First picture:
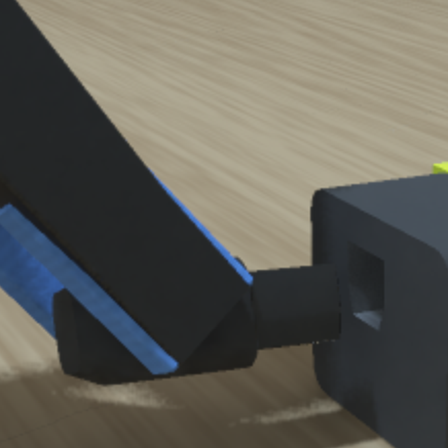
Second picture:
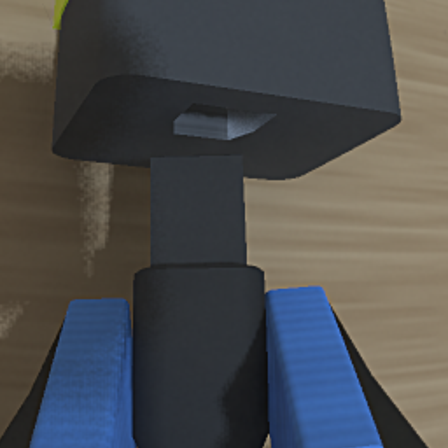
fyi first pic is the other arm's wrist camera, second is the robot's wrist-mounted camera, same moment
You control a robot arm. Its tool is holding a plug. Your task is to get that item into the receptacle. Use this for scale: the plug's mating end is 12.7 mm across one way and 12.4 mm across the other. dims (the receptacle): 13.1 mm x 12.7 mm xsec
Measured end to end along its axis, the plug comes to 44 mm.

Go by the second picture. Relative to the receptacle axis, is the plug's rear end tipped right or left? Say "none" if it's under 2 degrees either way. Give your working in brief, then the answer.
Tip at [196, 169]
30 mm back along its center line: [200, 375]
If it were straight, that would be at [197, 375]
The difference has a component of 2.8 px right
At about 7.33 px/mm, that's 2.8 / 7.33 = 0.4 mm
Its rear end leans asin(0.4 / 30) = 1° that way, so its tip points left
Final answer: none

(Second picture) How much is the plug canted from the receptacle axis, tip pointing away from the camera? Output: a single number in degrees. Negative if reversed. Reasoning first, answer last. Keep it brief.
If it were straight, the plug would be seen about 74° from end-on
It's seen about 71° from end-on
Its rear end leans 74 - 71 = 3° closer to the camera, so its tip points farther from the camera
Final answer: 3

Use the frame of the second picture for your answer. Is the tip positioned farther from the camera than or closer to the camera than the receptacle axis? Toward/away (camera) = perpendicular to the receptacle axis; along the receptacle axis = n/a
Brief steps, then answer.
The second picture: tip at [196, 169], receptacle at [218, 123]
The first picture: tip at [324, 304], receptacle at [365, 286]
Let g be the gap along the axis, d the offset away from the second picture's camera, and s the offset to the right in the second picture
s ≈ -3.3 mm
In the second picture it looks 6.6 mm out along the axis: 0.94 g + 0.34 d + 0.01 s = 6.6
In the first picture it looks 1.8 mm across the axis (down is positive): 1.0 d - 0.05 s = 1.8
Solving: g = 6.5 mm, d = 1.6 mm
Final answer: farther

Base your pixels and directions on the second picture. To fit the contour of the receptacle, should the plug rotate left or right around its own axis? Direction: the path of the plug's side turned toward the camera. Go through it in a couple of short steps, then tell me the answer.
Across its tip, its midline runs from [153, 170] to [239, 168]
Matched to the receptacle, that would run from [156, 164] to [235, 173]
So it's rolled about 23° left
Final answer: right
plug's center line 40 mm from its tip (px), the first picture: [92, 329]
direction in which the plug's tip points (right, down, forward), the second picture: [0.01, -0.89, 0.46]
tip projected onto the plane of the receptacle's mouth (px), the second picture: [196, 127]
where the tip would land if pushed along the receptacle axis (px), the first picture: [359, 298]

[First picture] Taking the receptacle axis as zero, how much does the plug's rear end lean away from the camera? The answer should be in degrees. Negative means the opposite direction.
-1
